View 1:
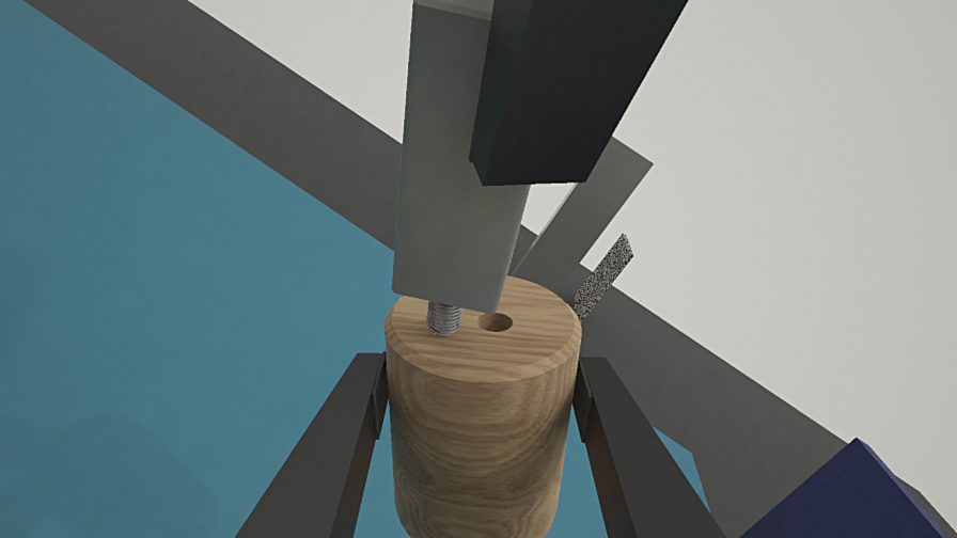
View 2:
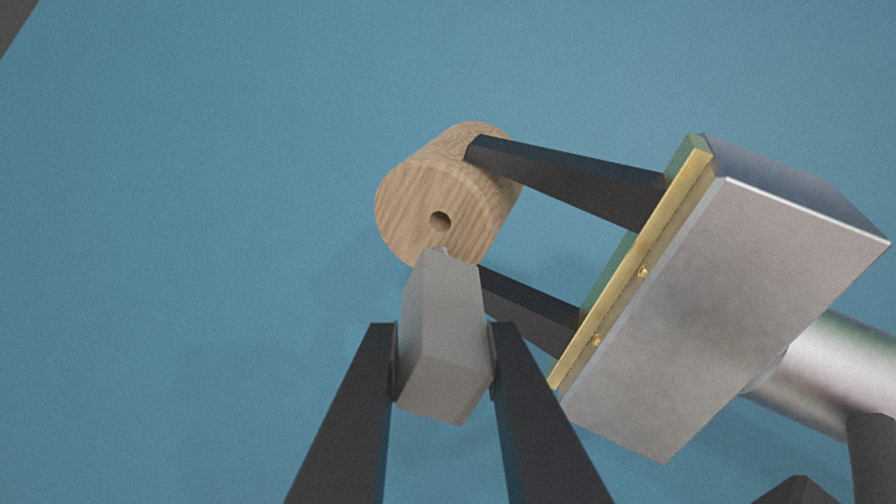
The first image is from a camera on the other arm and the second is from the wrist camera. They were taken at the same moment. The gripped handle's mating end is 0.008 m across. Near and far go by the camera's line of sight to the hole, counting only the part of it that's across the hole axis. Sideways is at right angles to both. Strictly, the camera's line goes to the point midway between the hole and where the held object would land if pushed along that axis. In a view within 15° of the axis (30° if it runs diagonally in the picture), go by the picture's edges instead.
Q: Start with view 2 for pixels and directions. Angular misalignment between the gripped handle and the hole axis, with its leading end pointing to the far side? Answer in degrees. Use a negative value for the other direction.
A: 13

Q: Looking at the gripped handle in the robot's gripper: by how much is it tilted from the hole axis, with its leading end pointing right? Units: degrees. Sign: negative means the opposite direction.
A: -17

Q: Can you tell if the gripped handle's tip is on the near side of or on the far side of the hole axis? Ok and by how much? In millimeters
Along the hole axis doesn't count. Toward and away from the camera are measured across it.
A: far side, 10.3 mm

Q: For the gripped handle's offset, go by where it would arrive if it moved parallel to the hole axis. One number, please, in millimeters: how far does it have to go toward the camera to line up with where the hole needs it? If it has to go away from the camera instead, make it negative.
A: +10.3 mm

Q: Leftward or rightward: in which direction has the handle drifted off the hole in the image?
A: Rightward
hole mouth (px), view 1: (494, 321)
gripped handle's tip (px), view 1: (443, 322)
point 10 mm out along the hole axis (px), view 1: (496, 284)
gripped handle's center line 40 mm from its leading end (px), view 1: (468, 180)
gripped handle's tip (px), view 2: (439, 253)
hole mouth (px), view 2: (440, 221)
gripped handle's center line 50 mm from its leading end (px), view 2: (442, 340)
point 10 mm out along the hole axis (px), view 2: (430, 233)
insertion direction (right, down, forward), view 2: [0.33, -0.46, 0.82]
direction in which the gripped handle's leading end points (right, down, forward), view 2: [-0.04, -0.47, 0.88]
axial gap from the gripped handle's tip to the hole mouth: 1.9 mm
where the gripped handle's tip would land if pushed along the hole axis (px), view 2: (440, 251)
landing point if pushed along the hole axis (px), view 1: (443, 329)

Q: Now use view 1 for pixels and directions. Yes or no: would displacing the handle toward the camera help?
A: No

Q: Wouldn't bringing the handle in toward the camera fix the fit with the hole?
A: No
